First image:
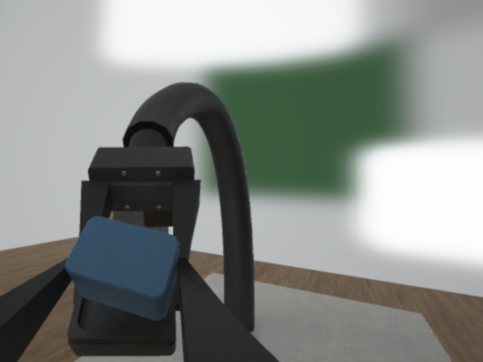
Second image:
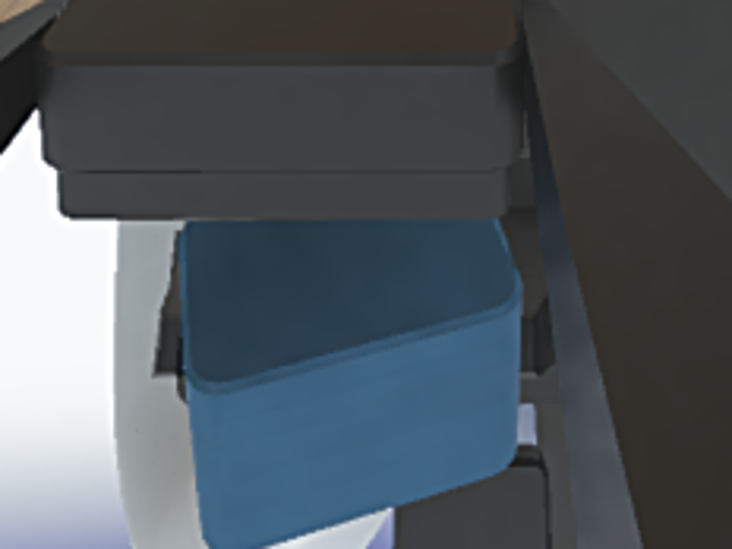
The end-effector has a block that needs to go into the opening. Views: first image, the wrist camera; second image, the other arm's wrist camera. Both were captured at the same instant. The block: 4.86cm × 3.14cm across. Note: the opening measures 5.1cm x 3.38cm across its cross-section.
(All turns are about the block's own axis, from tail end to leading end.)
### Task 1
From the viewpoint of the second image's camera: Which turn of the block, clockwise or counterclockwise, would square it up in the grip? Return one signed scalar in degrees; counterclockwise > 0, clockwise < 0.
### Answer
-16.1
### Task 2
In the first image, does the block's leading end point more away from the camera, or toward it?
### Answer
away
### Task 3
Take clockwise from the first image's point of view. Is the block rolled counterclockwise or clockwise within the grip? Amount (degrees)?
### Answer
clockwise, 16.1°
